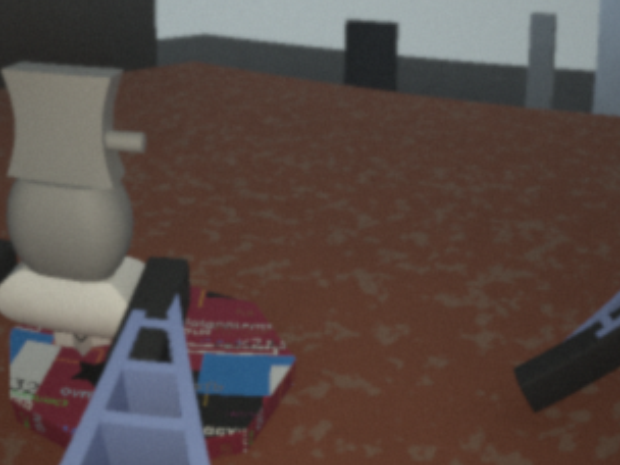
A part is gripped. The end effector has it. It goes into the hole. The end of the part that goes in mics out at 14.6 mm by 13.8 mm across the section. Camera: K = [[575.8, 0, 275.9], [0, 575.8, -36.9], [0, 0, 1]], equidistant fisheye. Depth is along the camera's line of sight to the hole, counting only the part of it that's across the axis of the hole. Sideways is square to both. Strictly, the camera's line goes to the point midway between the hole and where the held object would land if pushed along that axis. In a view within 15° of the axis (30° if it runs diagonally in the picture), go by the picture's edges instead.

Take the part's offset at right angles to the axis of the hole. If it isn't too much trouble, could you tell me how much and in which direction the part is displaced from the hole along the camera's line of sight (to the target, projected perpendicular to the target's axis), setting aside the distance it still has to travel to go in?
8.4 mm toward the camera

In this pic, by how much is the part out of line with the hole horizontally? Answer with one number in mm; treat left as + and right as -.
+1.8 mm

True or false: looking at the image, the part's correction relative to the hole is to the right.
True
